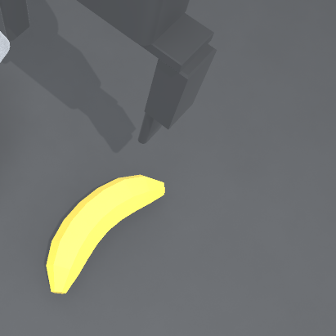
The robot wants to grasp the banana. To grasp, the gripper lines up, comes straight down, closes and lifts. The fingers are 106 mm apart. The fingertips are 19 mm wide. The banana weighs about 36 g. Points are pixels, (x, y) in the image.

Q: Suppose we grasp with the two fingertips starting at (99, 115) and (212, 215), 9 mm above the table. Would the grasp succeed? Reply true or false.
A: false
